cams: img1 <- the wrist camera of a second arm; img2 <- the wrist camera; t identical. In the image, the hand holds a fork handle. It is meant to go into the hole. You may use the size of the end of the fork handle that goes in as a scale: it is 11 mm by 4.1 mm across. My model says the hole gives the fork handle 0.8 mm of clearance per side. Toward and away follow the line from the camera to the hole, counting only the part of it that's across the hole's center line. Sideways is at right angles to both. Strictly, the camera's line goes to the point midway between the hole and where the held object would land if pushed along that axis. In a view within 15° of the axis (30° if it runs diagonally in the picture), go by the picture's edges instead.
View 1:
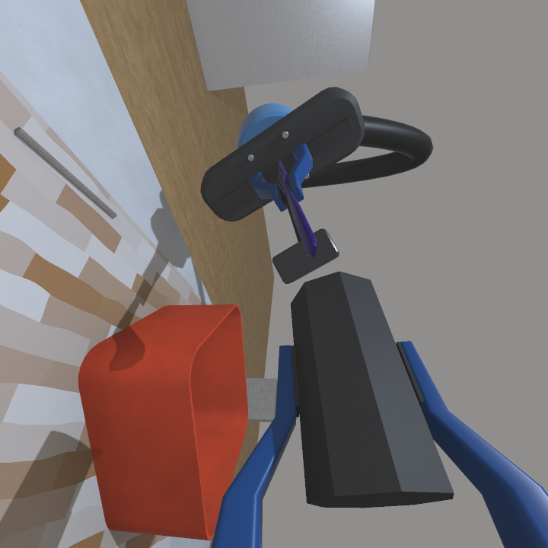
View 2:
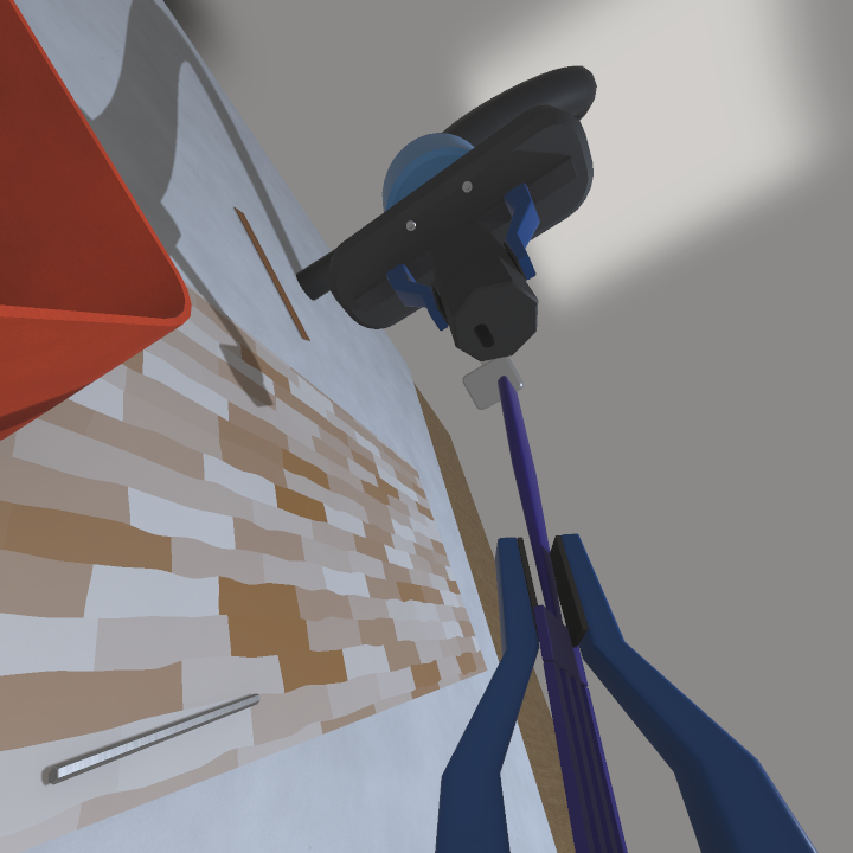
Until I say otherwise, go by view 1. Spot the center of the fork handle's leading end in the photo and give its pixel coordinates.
[313, 251]
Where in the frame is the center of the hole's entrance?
[319, 298]
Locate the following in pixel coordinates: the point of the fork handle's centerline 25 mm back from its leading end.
[303, 227]
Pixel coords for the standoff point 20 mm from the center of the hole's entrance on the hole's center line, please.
[313, 266]
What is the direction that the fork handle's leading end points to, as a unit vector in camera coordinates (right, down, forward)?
[0.12, 0.61, -0.78]
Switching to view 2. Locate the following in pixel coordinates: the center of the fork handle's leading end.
[506, 381]
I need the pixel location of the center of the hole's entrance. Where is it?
[484, 336]
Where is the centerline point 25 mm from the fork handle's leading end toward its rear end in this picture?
[515, 427]
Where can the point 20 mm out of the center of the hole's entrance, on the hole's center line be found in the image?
[496, 365]
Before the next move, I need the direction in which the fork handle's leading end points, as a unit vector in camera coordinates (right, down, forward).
[0.02, -0.67, 0.74]
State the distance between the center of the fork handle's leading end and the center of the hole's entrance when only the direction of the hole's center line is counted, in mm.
25.4
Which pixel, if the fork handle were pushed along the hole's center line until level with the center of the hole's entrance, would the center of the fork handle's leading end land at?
[490, 344]
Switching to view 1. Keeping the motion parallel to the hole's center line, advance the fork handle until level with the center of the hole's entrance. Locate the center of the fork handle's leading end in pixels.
[321, 290]
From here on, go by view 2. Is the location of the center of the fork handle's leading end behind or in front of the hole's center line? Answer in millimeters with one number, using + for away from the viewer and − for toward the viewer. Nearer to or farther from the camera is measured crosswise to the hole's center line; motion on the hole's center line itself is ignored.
4.9
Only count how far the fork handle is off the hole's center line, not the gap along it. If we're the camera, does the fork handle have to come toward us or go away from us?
toward us
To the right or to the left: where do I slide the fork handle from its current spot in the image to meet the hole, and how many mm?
To the left, 1.0 mm
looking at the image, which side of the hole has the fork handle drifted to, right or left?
right
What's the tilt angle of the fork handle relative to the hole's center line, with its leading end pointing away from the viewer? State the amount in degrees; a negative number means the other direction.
5
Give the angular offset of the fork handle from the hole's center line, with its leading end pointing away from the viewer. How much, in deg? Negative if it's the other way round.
5
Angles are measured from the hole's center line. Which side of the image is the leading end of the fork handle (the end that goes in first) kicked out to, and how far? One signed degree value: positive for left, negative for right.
-7°
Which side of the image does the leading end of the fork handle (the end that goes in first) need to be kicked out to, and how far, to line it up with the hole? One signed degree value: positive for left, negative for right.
7°
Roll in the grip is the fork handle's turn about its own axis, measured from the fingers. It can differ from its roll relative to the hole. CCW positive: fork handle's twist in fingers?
+32°
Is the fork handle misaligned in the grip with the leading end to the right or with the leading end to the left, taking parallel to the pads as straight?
Right
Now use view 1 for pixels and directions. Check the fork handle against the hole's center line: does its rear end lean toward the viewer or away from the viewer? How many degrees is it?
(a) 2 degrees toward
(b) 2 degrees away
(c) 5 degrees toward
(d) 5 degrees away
d
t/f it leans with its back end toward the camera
false
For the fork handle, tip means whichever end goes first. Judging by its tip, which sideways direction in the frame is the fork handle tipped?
Right
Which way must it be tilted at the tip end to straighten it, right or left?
left
